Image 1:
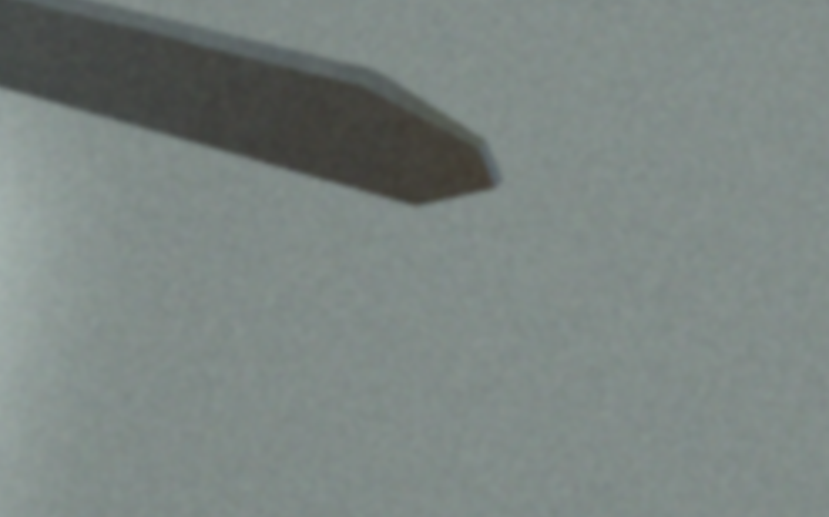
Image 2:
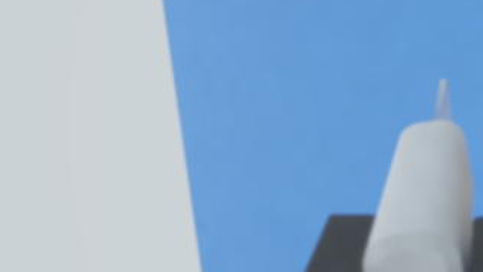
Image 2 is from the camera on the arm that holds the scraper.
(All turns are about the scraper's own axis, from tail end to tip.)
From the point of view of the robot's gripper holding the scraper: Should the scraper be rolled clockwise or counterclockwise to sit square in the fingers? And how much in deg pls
10° clockwise
